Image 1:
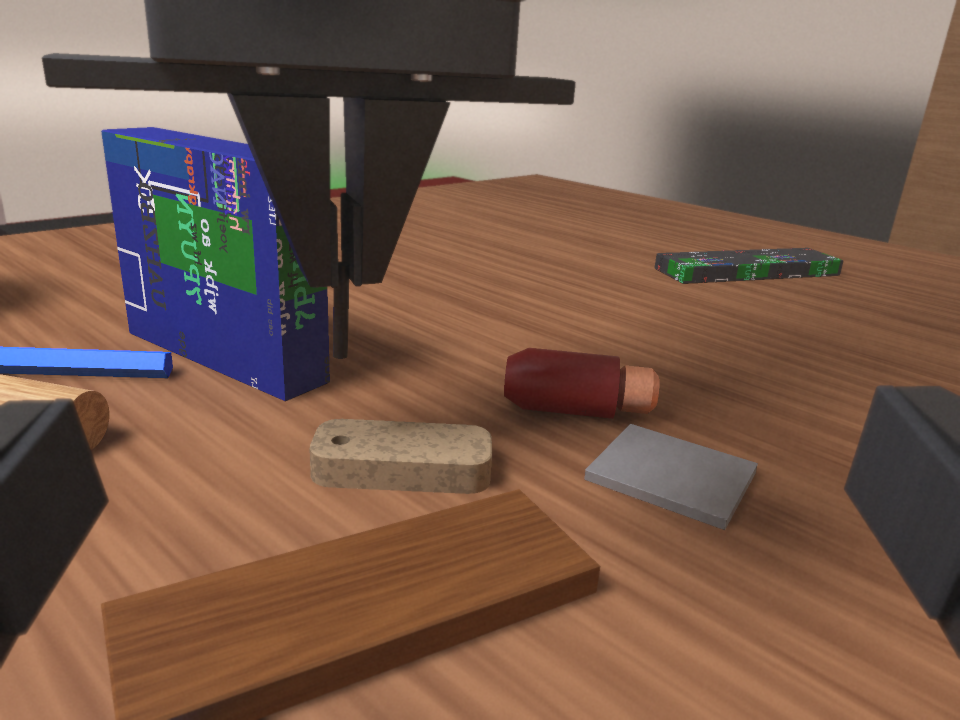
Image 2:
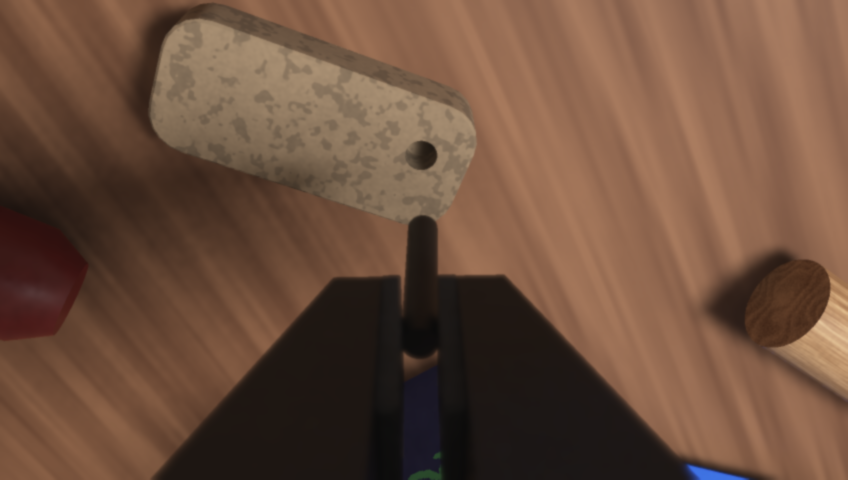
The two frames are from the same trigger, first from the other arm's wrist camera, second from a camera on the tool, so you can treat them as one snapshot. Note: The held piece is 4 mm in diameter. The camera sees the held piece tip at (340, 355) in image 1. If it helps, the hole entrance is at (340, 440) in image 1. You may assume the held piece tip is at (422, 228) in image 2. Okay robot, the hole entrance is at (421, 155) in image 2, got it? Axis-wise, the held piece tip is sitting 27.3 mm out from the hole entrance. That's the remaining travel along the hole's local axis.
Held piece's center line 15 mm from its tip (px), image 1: (341, 304)
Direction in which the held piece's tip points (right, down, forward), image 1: [-0.09, 0.91, 0.41]
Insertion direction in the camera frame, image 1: [-0.06, 0.92, 0.39]
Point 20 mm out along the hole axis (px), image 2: (422, 214)
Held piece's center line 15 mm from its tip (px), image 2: (421, 287)
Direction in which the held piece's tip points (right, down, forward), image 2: [0.01, -0.48, 0.88]
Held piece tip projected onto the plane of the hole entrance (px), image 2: (421, 145)
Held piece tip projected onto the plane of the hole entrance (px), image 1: (342, 443)
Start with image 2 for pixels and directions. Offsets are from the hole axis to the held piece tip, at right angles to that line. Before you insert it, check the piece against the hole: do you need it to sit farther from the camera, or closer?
Farther
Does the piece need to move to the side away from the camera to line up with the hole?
Yes
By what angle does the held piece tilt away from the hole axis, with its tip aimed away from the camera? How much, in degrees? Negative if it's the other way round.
2
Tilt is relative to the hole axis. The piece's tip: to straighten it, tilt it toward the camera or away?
Toward, by 2°.
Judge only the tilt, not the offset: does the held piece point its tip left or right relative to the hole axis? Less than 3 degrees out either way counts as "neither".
neither
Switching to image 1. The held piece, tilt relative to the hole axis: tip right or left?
Left
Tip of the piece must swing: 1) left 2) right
2
